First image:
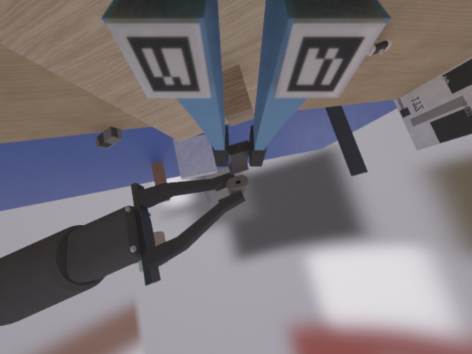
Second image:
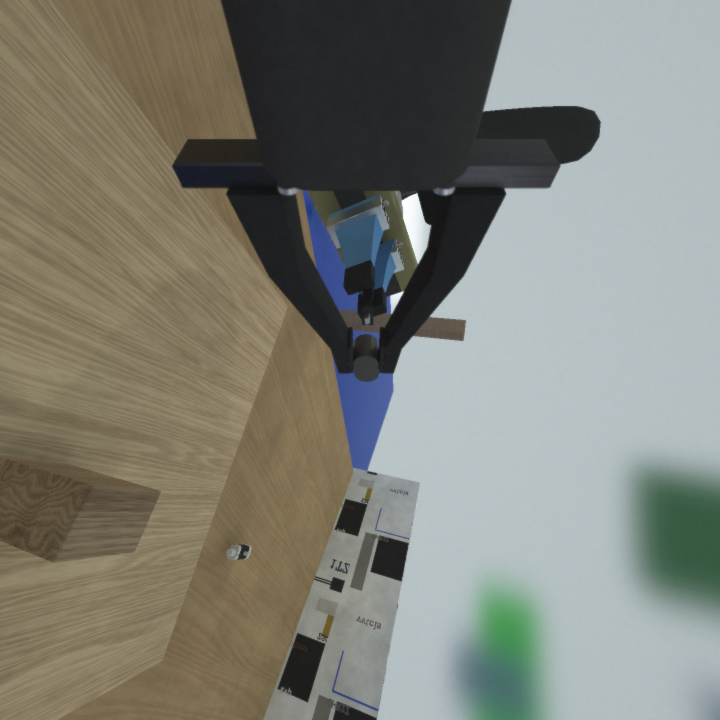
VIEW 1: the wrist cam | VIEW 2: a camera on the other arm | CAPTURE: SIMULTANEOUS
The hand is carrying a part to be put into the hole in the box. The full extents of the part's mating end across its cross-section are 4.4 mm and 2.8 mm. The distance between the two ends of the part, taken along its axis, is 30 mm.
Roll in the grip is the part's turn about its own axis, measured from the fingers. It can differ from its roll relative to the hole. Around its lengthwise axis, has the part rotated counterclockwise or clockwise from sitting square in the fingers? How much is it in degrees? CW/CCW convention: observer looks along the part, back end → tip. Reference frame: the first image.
Hard to tell from this view: probably between 10° counterclockwise and 47° counterclockwise. A closer look or another angle would help.

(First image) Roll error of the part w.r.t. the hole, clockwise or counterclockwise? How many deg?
Unclear from this view: probably between 29° clockwise and 7° counterclockwise. I'd look again from closer, or from another side.

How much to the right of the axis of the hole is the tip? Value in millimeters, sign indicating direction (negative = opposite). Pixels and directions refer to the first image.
0.0

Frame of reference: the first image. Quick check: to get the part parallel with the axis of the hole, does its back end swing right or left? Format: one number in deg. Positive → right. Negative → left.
0

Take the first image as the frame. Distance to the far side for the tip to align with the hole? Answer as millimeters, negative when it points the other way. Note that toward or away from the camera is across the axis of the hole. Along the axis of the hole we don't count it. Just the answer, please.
0.0
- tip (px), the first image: [238, 171]
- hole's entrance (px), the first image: [238, 182]
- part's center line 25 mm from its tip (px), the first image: [238, 152]
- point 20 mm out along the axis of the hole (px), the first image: [238, 171]
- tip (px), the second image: [367, 321]
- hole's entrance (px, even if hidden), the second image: [367, 346]
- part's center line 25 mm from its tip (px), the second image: [367, 294]
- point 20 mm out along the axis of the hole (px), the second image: [367, 321]
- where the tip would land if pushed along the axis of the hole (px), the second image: [367, 346]
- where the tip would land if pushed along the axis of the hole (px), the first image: [238, 182]
